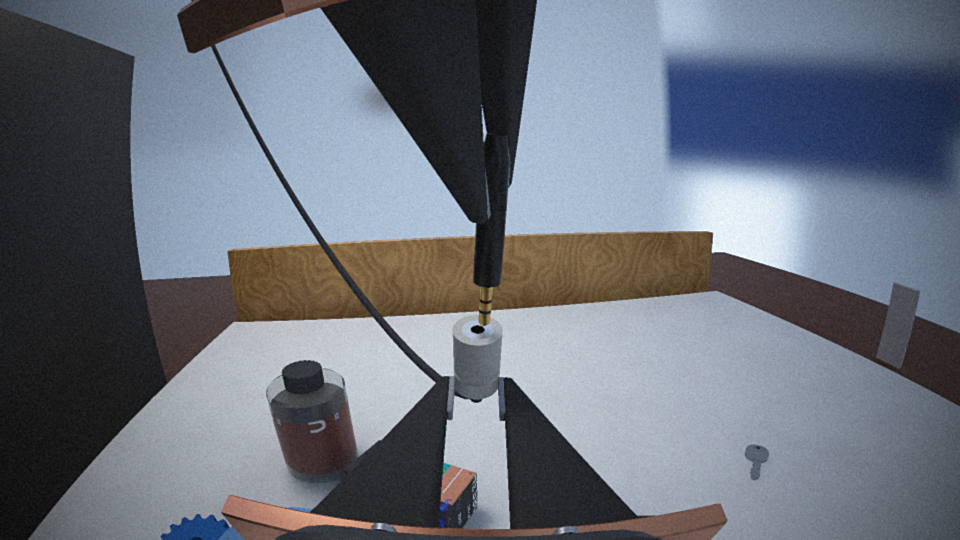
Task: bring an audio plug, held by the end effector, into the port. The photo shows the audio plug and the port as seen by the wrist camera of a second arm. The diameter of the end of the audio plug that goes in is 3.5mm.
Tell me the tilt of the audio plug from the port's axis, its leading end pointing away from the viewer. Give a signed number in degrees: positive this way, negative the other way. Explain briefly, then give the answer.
If it were straight, the audio plug would be seen about 54° from end-on
It's seen about 58° from end-on
Its back end leans 58 - 54 = 4° away from the viewer, so its leading end points toward the viewer
Final answer: -4
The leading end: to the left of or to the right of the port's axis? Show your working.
Leading end at [484, 323], port at [477, 329]
Gap along the axis ≈ 2.2 mm
Pushed straight in, it lands at [483, 329]
Its miss has a component of 6.3 px to the right
Scale that way ≈ 3.36 px/mm
Offset = 6.3 / 3.36 = 1.9 mm
Final answer: Right
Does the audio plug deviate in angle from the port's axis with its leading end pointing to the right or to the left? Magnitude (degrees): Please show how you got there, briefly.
Leading end at [484, 323]
50 mm back along its center line: [495, 151]
If it were straight, that would be at [489, 153]
The difference has a component of 6.4 px to the right
At about 4.09 px/mm, that's 6.4 / 4.09 = 1.6 mm
Its back end leans asin(1.6 / 50) = 2° that way, so its leading end points to the left
Final answer: 2 degrees left
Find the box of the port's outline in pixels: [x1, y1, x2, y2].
[470, 325, 484, 333]
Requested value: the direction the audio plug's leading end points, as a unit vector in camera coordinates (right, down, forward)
[-0.05, 0.91, 0.42]
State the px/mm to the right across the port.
3.4
